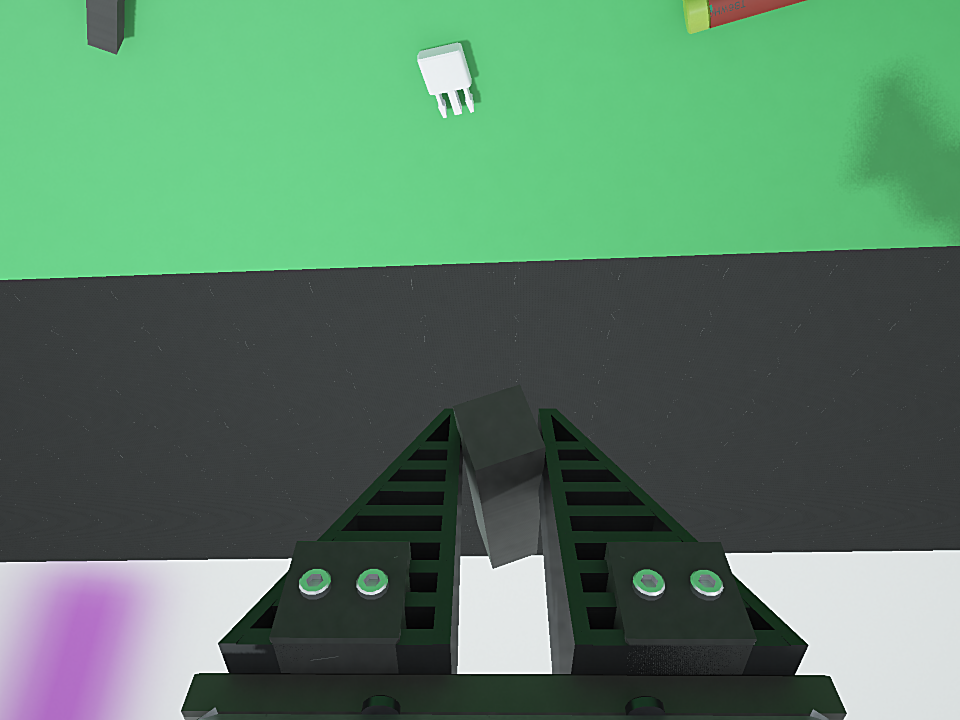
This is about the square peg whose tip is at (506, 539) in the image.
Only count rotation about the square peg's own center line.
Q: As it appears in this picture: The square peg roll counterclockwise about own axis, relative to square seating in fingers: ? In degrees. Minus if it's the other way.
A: 19

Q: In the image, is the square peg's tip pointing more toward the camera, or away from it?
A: away
